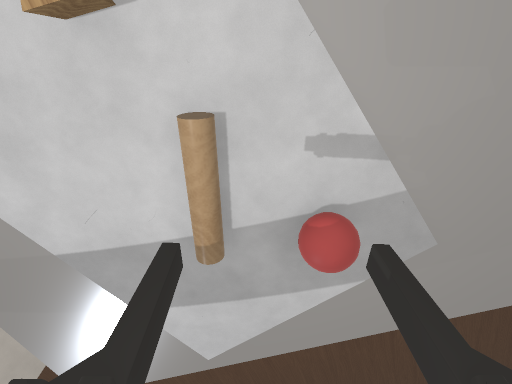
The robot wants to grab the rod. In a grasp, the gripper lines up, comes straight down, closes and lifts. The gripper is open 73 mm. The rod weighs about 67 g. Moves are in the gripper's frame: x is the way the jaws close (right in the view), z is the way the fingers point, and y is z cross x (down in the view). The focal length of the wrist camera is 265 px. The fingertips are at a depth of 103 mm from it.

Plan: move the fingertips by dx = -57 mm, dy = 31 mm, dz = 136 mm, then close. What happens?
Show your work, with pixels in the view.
Open fingertips: (157, 179) and (239, 180)
Their height above the table: 26 mm
Way in: clear.
The fingers overlap it by 5 mm from their tips.
They meet a corner or a slope.
That's too steep for friction to hold.
Answer: It slips out of the fingers as they lift.

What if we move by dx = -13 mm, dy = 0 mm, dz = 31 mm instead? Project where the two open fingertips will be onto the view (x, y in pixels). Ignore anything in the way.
(169, 213) and (318, 214)

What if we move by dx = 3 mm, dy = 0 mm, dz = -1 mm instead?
(188, 257) and (376, 258)
